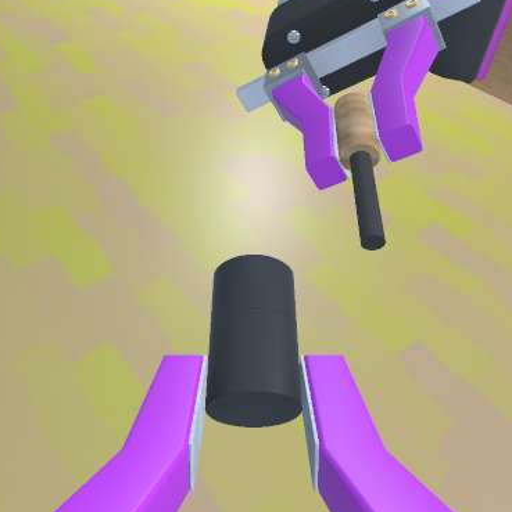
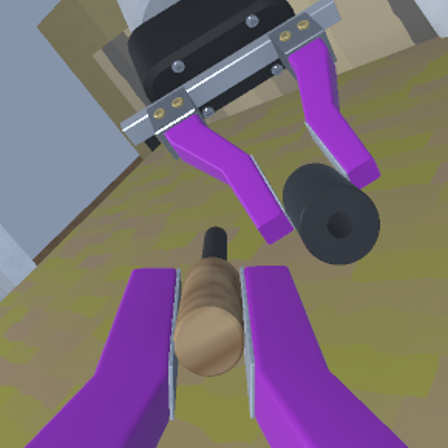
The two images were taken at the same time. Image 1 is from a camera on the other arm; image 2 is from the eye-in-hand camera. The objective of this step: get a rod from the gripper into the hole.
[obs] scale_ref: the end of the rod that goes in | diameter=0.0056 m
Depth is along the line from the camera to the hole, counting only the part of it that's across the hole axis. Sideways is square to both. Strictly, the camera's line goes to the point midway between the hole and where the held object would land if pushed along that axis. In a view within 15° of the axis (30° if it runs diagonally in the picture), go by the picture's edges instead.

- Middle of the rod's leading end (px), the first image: (373, 243)
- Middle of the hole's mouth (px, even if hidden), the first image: (253, 277)
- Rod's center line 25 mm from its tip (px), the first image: (361, 167)
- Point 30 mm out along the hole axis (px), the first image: (253, 190)
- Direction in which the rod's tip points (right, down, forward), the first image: [-0.04, 0.72, -0.69]
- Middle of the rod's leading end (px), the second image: (215, 237)
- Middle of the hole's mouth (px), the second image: (340, 225)
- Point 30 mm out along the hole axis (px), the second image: (376, 268)
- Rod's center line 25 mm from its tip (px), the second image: (213, 277)
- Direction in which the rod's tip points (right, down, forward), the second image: [0.01, -0.04, 1.00]
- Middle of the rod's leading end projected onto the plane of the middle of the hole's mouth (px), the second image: (215, 237)
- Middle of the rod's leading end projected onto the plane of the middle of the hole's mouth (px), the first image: (373, 243)
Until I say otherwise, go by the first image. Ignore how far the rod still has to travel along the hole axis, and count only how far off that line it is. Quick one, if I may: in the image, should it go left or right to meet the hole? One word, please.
left
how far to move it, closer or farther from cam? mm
farther, 9.8 mm
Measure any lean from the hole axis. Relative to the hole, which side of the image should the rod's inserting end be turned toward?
Right
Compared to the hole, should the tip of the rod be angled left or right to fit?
Right.
